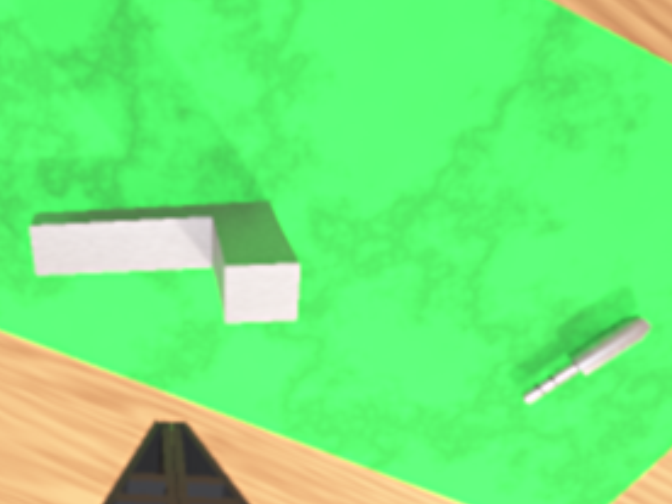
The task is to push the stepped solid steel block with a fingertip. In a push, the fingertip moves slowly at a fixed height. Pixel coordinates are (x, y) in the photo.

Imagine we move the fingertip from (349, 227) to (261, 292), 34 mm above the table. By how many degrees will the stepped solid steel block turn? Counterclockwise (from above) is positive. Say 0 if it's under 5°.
-18
